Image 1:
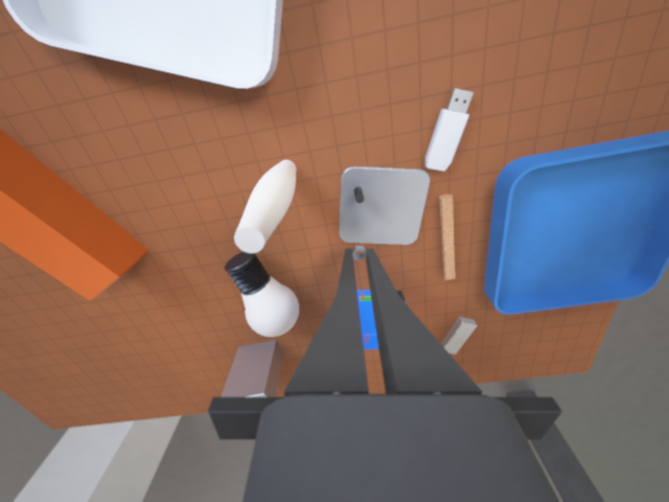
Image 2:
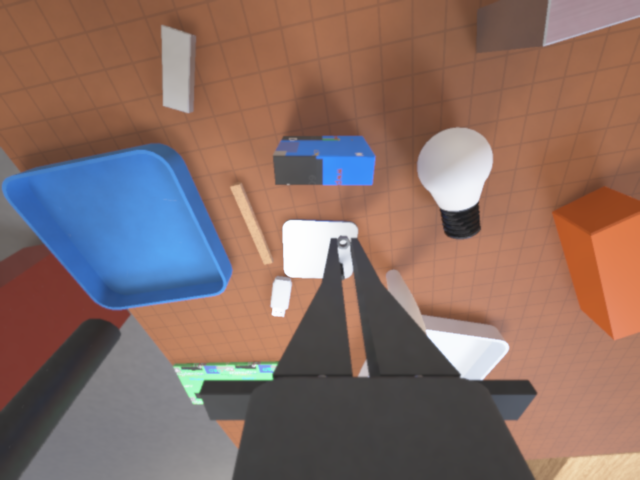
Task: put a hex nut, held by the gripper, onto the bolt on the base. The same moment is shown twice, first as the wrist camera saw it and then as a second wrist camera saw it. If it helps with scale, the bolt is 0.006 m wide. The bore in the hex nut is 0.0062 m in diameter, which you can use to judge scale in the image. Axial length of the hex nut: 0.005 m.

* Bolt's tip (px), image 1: (359, 199)
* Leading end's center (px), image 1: (358, 251)
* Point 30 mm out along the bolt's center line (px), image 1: (363, 217)
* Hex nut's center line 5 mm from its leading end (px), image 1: (359, 254)
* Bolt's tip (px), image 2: (341, 278)
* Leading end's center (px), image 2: (342, 240)
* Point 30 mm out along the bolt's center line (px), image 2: (344, 303)
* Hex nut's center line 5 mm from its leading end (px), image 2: (343, 243)
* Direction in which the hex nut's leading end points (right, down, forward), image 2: [0.00, -0.52, 0.85]
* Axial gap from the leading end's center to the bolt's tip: 2.0 mm
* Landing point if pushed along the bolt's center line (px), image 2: (342, 239)
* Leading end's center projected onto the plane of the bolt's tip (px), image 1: (358, 249)

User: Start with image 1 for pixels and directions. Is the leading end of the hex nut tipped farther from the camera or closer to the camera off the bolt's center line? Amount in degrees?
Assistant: Can't tell exactly from this view: probably between 7 degrees closer and 23 degrees farther. I'd look again from closer, or from another side.

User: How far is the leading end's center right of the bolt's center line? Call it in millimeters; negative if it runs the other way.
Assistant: -6.8

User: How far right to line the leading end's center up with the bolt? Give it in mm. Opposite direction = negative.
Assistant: +6.8

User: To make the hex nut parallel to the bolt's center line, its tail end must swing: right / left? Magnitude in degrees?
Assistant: Unclear from this view: probably between 8 degrees left and 22 degrees right. A closer look or another angle would help.

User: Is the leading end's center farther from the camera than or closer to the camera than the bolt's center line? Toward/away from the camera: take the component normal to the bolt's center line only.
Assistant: Farther

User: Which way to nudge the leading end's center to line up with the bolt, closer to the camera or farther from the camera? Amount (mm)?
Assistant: 38.8 mm closer

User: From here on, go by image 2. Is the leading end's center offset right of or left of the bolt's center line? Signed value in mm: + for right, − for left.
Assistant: +4.6
